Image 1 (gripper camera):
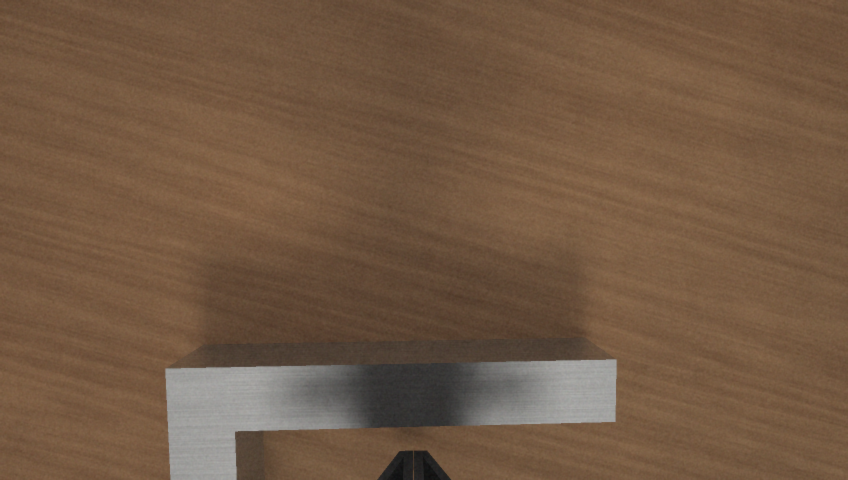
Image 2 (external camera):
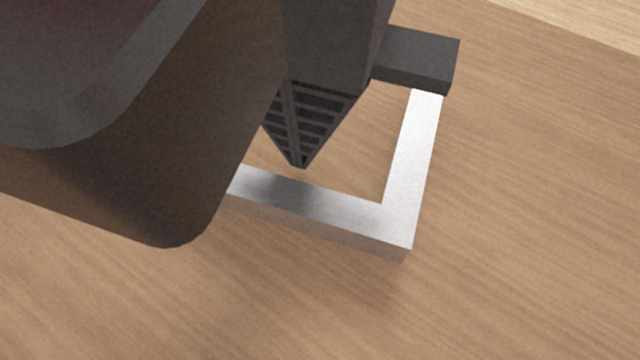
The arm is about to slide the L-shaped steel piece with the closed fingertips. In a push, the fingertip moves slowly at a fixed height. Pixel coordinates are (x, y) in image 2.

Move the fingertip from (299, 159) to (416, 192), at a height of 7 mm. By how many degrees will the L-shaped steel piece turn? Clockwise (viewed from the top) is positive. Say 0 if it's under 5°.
0
